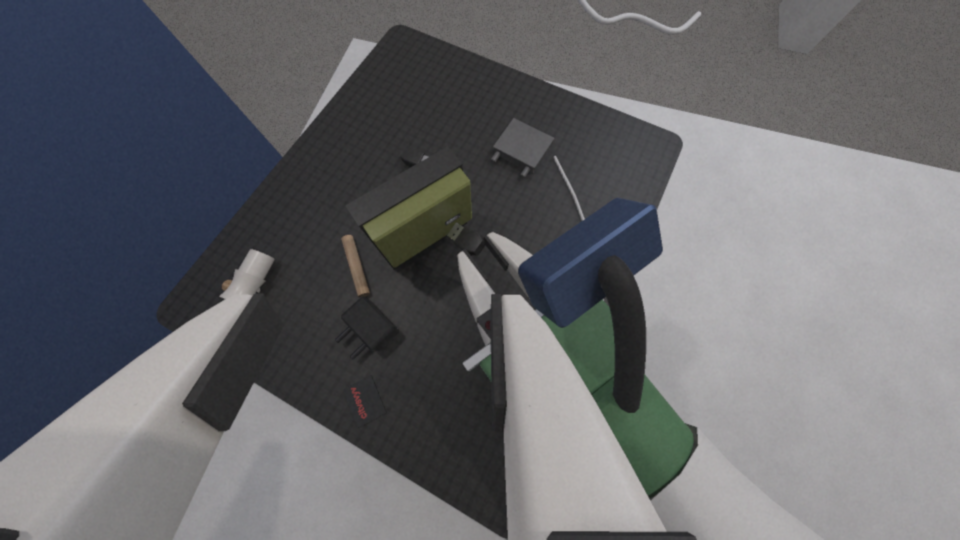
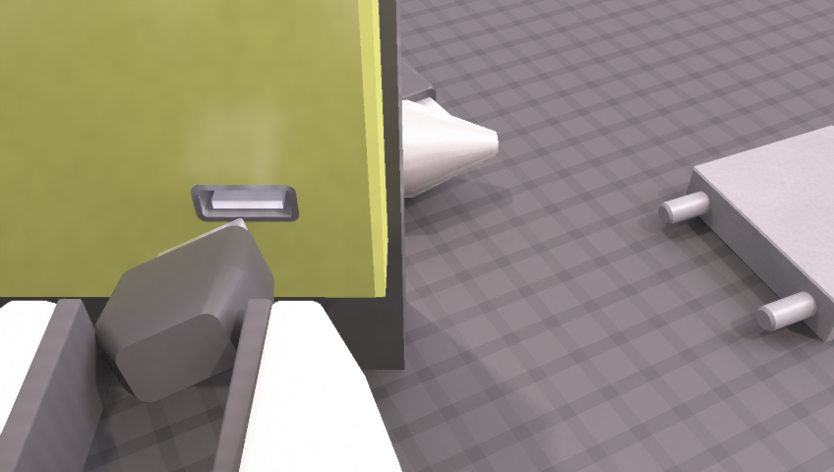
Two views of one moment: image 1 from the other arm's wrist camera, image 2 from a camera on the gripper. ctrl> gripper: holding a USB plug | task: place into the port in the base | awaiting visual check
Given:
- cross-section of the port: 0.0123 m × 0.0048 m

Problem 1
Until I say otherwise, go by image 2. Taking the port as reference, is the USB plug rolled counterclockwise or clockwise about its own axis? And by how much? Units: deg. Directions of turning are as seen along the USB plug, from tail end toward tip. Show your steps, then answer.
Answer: Across its tip, its midline runs from [165, 268] to [249, 231]
Matched to the port, that would run from [160, 253] to [253, 246]
So it's rolled about 20° counterclockwise
Final answer: Counterclockwise, 20°

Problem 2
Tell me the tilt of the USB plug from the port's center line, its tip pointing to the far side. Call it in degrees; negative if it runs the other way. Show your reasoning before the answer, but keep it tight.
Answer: If it were straight, the USB plug would be seen about 47° from end-on
It's seen about 19° from end-on
Its tail end leans 47 - 19 = 28° to the near side, so its tip points to the far side
Final answer: +28

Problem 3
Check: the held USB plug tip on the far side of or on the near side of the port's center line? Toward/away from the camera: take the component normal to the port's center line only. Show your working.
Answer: Image 2: tip at [207, 249], port at [245, 203]
Image 1: tip at [453, 230], port at [452, 219]
Let g be the gap along the axis, d the offset away from image 2's camera, and s the offset to the right in image 2
s ≈ -3.4 mm
In image 2 it looks 7.1 mm out along the axis: 0.68 g + 0.73 d + 0.02 s = 7.1
In image 1 it looks 6.6 mm out along the axis: 0.91 g + 0.35 d + 0.21 s = 6.6
Solving: g = 6.6 mm, d = 3.6 mm
Final answer: Far side

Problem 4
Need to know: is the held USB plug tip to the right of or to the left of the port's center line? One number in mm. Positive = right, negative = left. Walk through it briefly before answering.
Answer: Tip at [207, 249], port at [245, 203]
Gap along the axis ≈ 6.6 mm
Pushed straight in, it lands at [216, 216]
Its miss has a component of 25.4 px left
Scale that way ≈ 7.51 px/mm
Offset = 25.4 / 7.51 = 3.4 mm
Final answer: -3.4

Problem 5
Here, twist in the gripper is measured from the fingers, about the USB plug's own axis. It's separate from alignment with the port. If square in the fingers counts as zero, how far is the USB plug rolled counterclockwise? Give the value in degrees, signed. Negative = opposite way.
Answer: +22
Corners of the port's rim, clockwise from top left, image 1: [445, 222], [459, 213], [459, 216], [446, 224]
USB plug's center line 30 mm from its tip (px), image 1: [478, 247]
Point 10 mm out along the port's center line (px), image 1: [460, 229]
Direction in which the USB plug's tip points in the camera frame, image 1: [-0.64, -0.47, 0.60]
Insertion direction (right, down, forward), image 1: [-0.58, -0.78, 0.25]
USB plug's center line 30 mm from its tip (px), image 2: [180, 348]
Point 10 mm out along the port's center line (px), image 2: [233, 255]
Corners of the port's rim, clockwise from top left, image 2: [197, 190], [288, 190], [292, 216], [203, 216]
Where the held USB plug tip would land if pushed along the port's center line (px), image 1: [448, 223]

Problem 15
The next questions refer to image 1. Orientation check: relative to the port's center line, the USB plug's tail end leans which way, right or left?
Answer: Right
